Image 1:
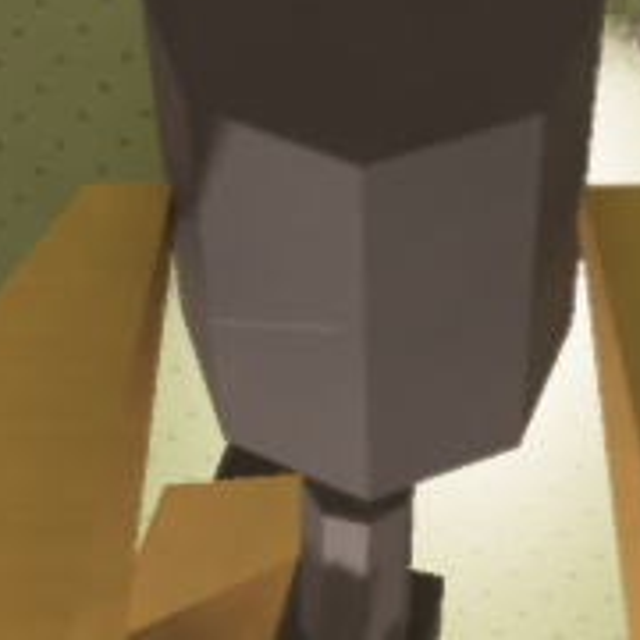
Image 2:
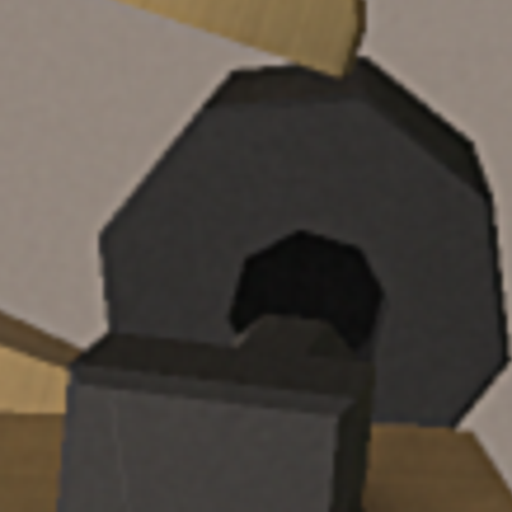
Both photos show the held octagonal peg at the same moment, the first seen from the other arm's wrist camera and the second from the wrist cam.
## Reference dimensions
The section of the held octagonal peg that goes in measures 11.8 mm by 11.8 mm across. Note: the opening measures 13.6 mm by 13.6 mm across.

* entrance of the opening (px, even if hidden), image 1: [368, 314]
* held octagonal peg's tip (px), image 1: [359, 470]
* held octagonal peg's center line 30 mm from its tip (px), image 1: [355, 632]
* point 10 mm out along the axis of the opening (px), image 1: [369, 373]
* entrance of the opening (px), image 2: [308, 310]
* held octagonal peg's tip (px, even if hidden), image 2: [291, 391]
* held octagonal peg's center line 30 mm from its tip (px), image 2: [225, 487]
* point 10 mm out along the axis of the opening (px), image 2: [305, 331]
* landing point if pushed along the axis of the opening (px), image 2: [303, 324]
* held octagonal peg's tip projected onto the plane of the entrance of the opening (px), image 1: [354, 314]

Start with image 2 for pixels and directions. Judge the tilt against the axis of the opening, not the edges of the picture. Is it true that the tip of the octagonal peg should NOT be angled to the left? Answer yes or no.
no

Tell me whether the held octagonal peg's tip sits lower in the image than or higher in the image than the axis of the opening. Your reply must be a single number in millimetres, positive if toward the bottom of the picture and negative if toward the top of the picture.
1

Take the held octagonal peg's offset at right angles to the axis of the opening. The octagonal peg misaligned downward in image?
Yes
